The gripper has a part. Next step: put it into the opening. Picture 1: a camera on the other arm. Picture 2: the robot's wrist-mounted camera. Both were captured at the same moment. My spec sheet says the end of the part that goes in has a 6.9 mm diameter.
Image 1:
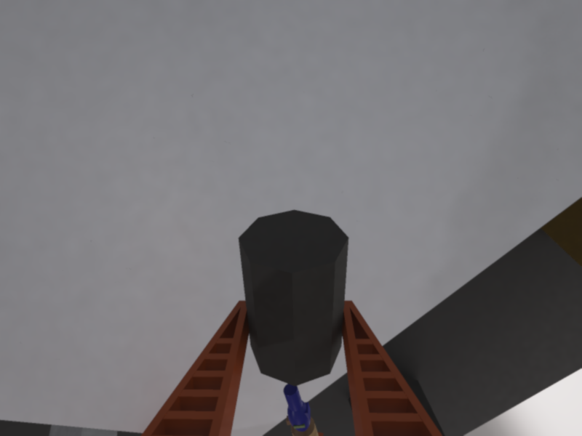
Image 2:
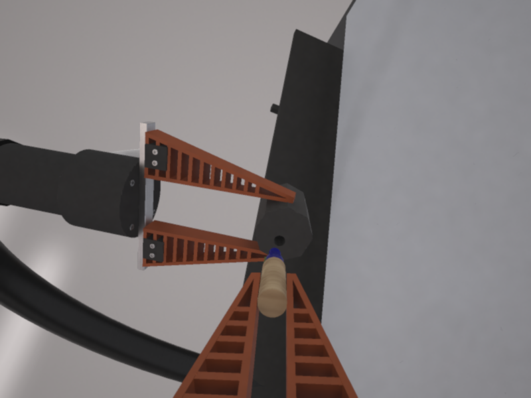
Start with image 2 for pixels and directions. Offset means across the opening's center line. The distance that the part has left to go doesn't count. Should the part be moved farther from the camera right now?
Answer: Yes
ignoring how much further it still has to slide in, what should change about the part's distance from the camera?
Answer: make it farther
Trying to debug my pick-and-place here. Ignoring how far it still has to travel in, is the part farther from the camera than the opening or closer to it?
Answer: Closer
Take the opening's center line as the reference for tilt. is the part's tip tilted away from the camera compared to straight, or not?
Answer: yes
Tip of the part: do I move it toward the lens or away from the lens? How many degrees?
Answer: Toward the lens, 11°
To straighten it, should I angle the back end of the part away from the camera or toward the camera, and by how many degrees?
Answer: Away from the camera, 11 degrees
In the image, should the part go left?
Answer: No
